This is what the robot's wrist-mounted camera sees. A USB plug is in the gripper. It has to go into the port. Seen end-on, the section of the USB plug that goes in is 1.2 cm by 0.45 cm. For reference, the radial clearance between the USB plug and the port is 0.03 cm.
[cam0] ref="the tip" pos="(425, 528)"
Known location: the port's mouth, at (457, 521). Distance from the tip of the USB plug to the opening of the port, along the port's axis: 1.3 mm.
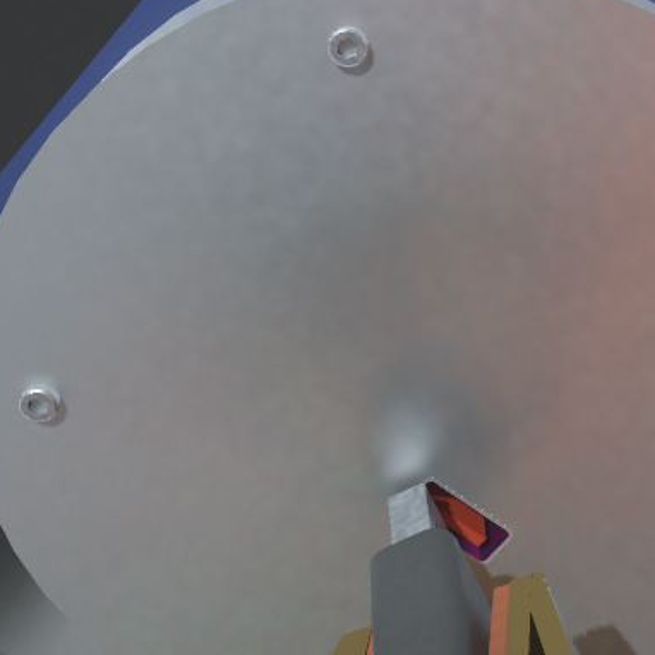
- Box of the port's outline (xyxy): [401, 479, 511, 562]
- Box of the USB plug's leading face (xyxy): [387, 480, 463, 575]
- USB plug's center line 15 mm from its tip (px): (438, 616)
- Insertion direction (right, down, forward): [-0.13, -0.31, 0.94]
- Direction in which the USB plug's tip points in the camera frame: [-0.20, -0.28, 0.94]
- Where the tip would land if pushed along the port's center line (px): (425, 521)

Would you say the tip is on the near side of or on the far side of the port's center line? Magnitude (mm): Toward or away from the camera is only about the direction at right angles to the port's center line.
0.4 mm to the near side

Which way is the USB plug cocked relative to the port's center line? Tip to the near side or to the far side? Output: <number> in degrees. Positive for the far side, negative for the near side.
2

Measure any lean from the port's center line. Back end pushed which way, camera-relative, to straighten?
Away from the camera.

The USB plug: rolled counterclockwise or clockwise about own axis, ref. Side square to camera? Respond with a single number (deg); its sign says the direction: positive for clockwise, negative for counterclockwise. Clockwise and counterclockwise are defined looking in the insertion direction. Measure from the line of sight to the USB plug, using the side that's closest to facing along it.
-16

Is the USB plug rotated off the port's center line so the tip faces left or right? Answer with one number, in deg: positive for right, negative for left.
-4

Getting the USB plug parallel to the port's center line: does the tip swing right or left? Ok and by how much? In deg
4° right

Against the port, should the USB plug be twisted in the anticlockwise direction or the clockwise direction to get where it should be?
anticlockwise

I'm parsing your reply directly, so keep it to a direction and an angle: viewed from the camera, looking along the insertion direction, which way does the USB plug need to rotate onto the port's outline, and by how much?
counterclockwise 27°

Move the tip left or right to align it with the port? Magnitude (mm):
3.7 mm right

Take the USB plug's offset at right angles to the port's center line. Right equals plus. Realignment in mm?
3.7 mm
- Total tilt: 4°
